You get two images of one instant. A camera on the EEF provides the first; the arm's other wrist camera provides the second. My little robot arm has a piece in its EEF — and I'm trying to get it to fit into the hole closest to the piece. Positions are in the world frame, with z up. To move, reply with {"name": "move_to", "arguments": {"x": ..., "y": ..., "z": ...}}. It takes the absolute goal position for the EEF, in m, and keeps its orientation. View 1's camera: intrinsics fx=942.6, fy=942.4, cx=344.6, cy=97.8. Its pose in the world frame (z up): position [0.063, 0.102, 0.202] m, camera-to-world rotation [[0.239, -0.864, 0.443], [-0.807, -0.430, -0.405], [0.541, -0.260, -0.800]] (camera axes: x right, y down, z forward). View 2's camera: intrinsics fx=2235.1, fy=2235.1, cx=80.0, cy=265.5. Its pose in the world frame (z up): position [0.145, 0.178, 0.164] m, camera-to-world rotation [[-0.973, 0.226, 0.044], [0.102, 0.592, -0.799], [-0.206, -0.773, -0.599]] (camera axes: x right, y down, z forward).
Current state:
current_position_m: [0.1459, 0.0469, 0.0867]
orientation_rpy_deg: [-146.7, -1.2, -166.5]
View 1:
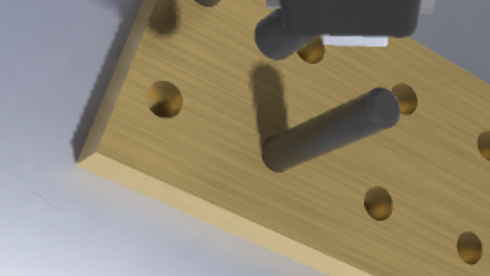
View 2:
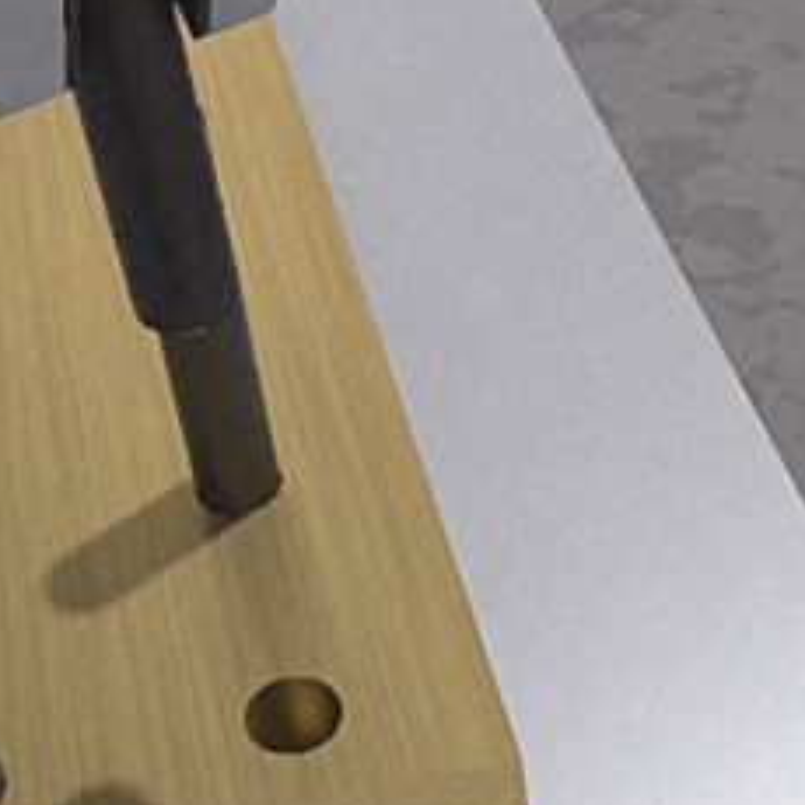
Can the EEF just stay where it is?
{"name": "move_to", "arguments": {"x": 0.1459, "y": 0.0469, "z": 0.0867}}
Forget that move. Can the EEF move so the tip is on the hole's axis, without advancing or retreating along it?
{"name": "move_to", "arguments": {"x": 0.1452, "y": 0.0497, "z": 0.0867}}
